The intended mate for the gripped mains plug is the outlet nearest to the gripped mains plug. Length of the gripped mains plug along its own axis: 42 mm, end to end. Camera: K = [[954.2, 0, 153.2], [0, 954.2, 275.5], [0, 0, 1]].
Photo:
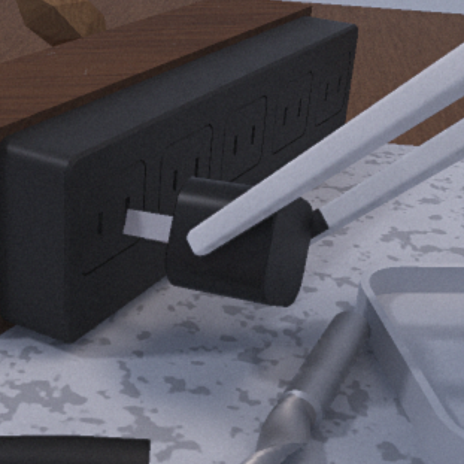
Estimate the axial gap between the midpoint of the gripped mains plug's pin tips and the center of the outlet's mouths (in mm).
6.6 mm
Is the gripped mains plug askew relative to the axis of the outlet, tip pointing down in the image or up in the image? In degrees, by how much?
Down, 6 degrees
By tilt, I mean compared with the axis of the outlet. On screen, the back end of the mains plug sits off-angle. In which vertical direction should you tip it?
Down
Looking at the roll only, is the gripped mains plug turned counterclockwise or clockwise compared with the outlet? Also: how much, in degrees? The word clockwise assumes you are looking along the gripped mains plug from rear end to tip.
Clockwise, 27 degrees
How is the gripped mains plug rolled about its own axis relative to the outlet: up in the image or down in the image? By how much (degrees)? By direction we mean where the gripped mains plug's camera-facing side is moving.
Up, 27 degrees
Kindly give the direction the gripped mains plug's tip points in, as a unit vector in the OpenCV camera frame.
[-0.89, -0.18, 0.41]
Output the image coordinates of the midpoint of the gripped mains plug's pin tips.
(136, 224)
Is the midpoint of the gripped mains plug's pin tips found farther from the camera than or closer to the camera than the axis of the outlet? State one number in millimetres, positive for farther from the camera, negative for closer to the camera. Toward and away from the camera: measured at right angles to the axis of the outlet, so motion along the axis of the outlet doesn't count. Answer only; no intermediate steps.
0.8
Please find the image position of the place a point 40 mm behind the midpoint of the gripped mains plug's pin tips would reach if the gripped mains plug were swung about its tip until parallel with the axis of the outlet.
(277, 266)
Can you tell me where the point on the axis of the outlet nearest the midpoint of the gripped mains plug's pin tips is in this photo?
(135, 223)
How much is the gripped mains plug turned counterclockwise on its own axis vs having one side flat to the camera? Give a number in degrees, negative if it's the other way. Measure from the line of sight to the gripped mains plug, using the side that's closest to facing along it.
-2
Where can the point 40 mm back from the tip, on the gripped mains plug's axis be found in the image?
(283, 250)
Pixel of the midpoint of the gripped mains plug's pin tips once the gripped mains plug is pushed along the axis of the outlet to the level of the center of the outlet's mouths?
(115, 217)
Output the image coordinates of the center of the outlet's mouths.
(114, 216)
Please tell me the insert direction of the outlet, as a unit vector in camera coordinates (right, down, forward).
[-0.85, -0.28, 0.44]
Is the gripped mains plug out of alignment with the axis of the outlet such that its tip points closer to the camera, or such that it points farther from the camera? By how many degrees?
Closer, 2 degrees
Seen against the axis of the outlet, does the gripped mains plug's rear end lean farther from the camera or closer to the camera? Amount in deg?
Farther, 2 degrees
